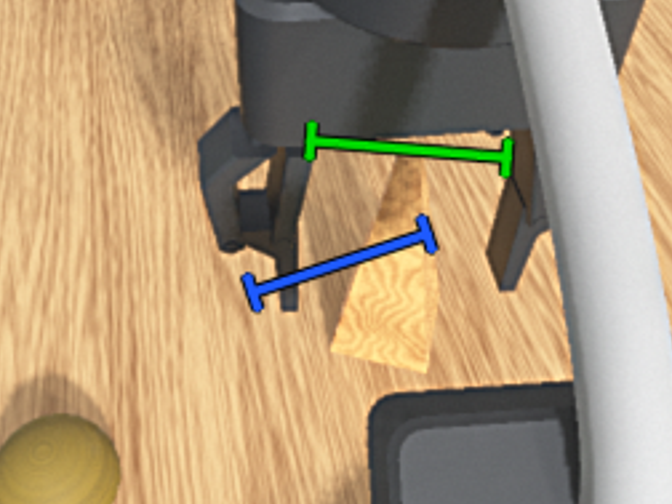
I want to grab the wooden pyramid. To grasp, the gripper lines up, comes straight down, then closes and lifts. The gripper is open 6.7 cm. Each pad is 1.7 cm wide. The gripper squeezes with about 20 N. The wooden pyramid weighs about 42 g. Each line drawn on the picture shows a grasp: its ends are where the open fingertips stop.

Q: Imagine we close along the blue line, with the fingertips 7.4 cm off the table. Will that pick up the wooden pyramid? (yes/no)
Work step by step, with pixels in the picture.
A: Open fingertips: (252, 292) and (426, 234)
Way in: a finger hits the wooden pyramid at (421, 184).
Answer: no
